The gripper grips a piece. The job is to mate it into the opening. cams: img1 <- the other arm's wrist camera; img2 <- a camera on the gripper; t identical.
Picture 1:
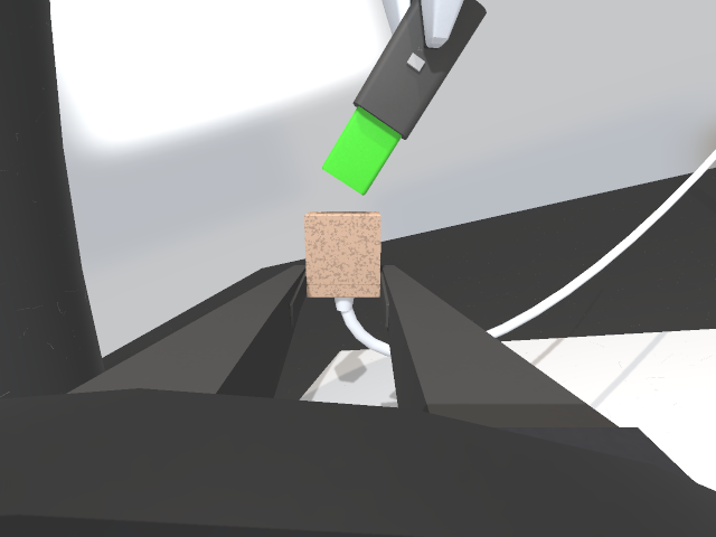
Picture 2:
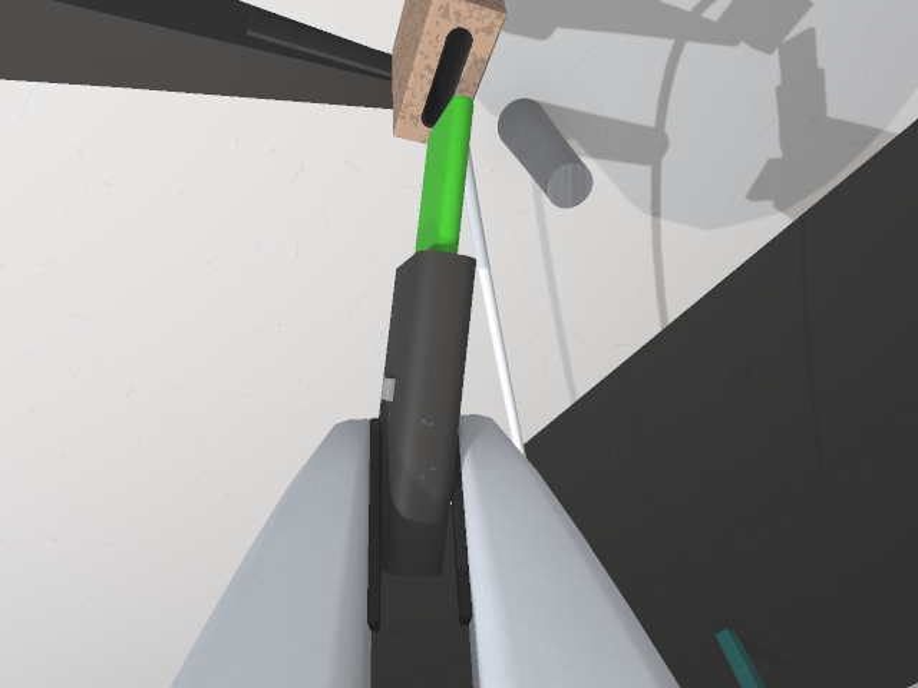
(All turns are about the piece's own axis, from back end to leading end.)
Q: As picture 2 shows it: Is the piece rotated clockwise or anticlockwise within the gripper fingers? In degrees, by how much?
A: Clockwise, 13°
